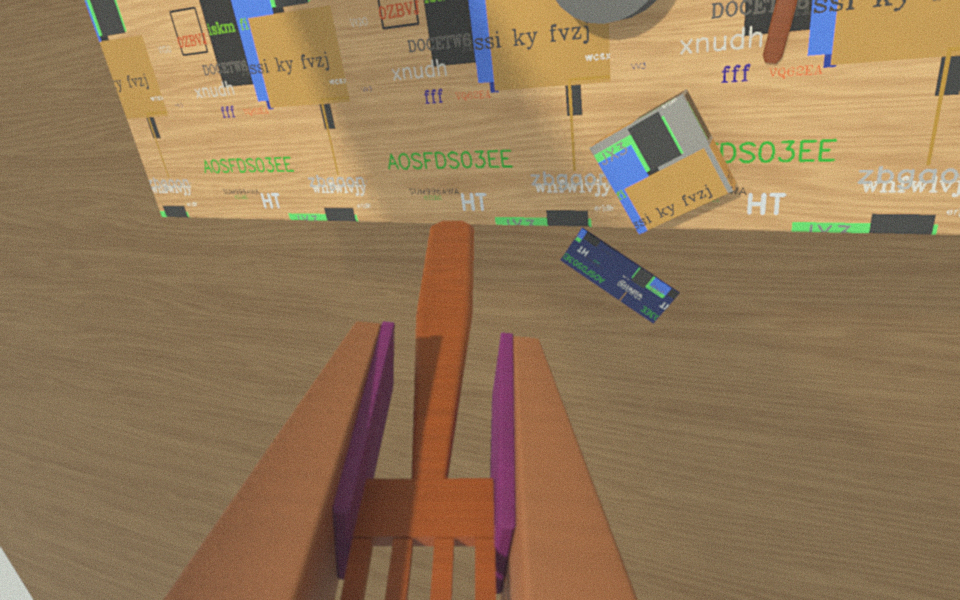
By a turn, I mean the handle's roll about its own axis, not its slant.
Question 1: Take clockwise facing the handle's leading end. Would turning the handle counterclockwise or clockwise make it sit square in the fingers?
counterclockwise

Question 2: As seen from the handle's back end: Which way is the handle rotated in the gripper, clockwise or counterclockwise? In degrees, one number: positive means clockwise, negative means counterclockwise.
-6
